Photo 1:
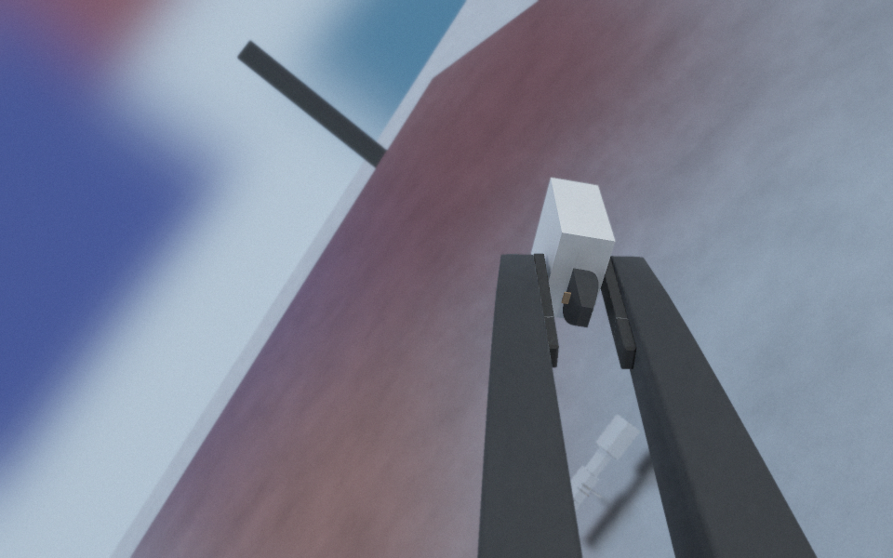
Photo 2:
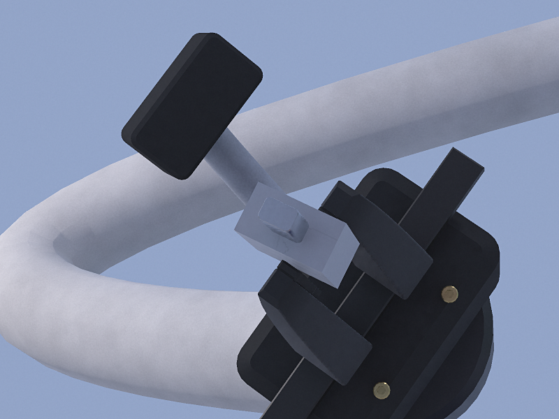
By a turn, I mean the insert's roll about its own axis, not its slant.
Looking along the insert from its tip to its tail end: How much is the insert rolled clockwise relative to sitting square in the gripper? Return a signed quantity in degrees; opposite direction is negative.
-9
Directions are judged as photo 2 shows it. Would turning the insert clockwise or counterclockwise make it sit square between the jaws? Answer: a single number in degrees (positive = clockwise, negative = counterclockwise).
9
